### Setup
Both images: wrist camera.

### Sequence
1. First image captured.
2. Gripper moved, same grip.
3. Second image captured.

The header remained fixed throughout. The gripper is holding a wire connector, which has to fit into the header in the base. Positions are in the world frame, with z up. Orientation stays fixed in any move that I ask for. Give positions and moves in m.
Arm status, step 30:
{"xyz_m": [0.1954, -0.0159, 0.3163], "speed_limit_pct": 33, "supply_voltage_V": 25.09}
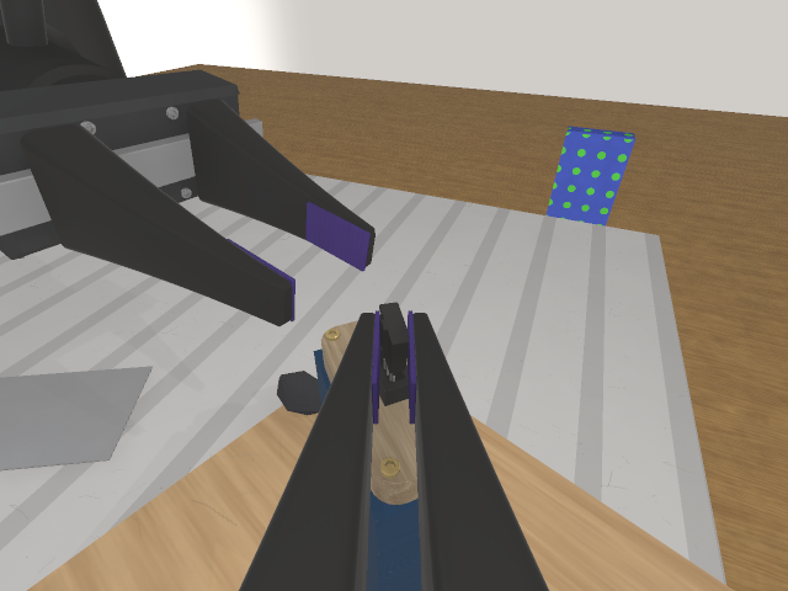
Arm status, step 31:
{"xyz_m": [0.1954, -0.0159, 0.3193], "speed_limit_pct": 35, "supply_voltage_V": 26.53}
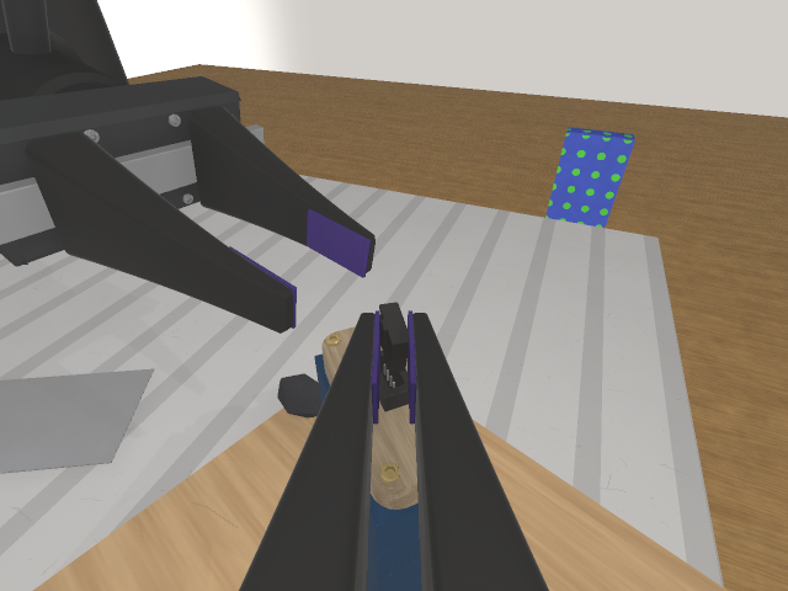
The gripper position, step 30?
[0.1954, -0.0159, 0.3163]
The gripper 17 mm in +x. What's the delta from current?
[0.0170, 0.0000, 0.0000]
